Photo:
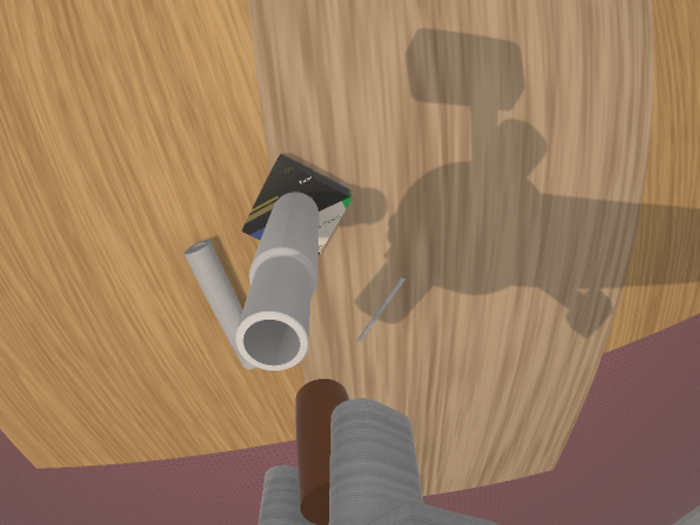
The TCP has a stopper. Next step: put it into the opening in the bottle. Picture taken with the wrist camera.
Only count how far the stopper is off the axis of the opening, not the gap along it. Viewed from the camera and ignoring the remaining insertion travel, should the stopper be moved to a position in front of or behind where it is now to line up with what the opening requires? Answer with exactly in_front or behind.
in_front
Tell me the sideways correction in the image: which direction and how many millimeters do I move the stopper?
Left, 15.1 mm
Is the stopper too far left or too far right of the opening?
right
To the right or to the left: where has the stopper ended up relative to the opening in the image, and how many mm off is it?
To the right, 15.1 mm
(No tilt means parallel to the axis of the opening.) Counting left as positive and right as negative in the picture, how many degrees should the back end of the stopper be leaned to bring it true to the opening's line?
6°
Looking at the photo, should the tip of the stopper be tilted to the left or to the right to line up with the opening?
To the right.
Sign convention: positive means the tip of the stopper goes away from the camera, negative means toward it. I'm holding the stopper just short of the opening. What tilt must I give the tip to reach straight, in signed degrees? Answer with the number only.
-7
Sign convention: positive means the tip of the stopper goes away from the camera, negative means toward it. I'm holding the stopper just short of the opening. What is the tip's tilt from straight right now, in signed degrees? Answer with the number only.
7
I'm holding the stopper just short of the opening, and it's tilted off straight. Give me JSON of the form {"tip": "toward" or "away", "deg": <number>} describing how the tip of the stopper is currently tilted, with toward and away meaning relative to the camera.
{"tip": "away", "deg": 7}
